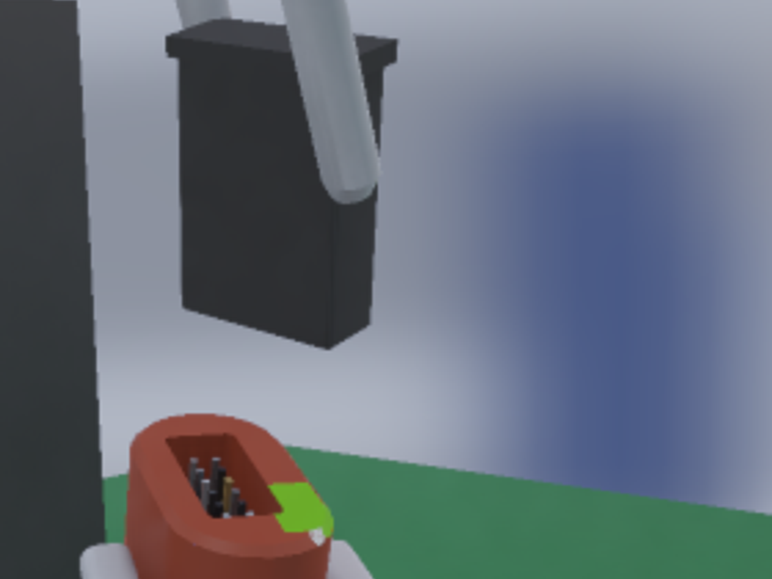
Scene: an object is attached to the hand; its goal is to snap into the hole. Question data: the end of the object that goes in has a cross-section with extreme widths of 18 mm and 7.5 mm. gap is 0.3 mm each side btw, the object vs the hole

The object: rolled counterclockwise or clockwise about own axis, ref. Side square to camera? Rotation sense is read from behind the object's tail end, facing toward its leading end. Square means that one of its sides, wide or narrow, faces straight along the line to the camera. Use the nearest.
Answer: Clockwise

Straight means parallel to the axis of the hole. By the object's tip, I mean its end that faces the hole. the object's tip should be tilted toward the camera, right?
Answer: yes

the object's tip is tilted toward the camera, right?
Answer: no

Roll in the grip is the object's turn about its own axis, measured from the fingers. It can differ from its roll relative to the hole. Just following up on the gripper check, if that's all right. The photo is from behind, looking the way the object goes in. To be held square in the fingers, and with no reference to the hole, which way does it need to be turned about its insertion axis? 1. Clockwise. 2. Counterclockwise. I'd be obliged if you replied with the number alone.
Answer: 1

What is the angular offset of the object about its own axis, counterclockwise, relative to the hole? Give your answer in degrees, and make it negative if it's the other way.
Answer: 36

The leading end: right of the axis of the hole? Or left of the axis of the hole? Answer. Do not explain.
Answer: Right

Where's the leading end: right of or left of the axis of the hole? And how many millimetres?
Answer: Right, 3.6 mm

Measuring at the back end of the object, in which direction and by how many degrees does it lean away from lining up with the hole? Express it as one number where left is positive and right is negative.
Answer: +5°

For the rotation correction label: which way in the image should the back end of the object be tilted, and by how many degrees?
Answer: Right, 5°
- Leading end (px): (273, 317)
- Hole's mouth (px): (222, 473)
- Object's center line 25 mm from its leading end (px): (278, 64)
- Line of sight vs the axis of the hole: 63°
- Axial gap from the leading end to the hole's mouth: 18.5 mm
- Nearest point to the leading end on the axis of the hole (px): (237, 310)
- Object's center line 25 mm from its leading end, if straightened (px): (300, 61)
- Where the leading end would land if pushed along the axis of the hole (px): (256, 481)
